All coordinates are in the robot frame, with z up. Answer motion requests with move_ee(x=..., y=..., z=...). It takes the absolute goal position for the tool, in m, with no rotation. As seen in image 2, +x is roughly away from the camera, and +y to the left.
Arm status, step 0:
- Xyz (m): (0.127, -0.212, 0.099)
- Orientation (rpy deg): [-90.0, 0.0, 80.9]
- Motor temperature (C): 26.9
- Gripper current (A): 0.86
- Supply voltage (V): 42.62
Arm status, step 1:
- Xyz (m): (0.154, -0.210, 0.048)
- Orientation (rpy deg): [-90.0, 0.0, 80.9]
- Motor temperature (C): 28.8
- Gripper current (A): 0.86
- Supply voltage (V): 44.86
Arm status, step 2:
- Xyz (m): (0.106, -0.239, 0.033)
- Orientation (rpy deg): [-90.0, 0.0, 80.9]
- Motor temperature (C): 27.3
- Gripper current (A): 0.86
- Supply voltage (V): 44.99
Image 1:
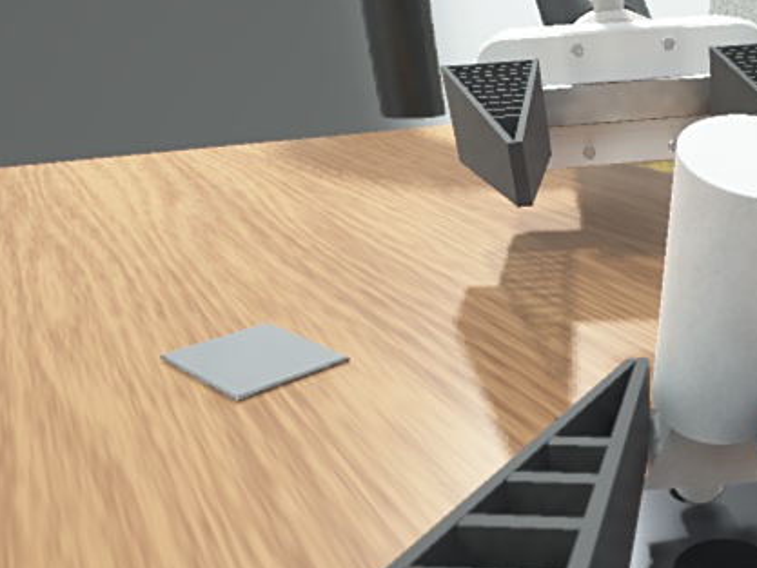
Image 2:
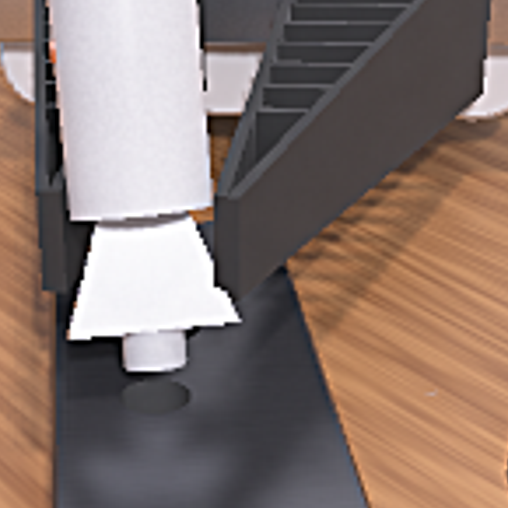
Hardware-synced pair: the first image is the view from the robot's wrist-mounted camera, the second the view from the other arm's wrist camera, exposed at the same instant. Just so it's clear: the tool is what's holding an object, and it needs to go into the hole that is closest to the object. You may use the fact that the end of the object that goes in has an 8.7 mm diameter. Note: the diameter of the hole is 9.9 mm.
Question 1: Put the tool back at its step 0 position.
move_ee(x=0.127, y=-0.212, z=0.099)
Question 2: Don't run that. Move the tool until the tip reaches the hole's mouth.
move_ee(x=0.103, y=-0.239, z=0.030)
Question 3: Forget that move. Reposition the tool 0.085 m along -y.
move_ee(x=0.106, y=-0.324, z=0.033)
